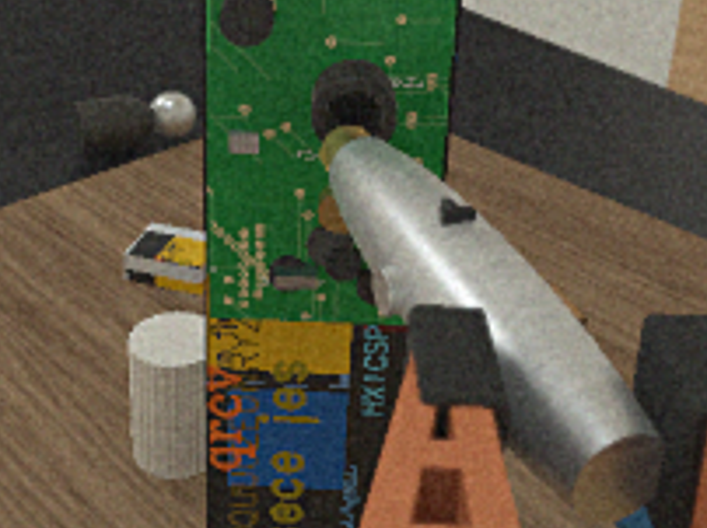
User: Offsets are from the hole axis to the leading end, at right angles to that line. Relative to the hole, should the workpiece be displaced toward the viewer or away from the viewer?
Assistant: Toward the viewer
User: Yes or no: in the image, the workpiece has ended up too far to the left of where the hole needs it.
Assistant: Yes
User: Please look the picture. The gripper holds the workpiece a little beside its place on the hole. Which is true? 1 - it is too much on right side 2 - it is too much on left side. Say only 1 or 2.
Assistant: 2
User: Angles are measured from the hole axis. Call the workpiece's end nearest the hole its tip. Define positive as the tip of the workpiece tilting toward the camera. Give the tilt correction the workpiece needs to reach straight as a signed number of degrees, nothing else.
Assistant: -2
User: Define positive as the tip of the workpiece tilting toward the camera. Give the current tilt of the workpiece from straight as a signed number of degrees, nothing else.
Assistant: 2
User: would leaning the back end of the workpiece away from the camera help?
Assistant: no
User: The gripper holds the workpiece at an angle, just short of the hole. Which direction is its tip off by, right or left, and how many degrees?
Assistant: Left, 20 degrees
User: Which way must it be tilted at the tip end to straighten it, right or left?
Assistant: right
